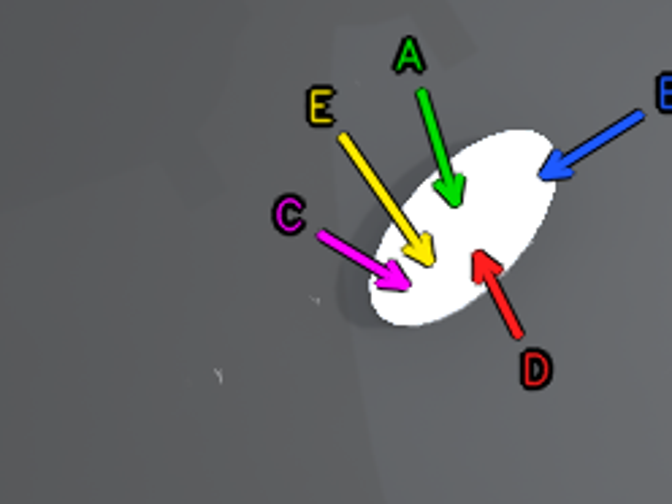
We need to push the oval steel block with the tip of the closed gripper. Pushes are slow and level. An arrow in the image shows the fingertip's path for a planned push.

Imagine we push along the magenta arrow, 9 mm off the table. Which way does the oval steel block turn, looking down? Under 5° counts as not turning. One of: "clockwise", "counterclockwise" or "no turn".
counterclockwise
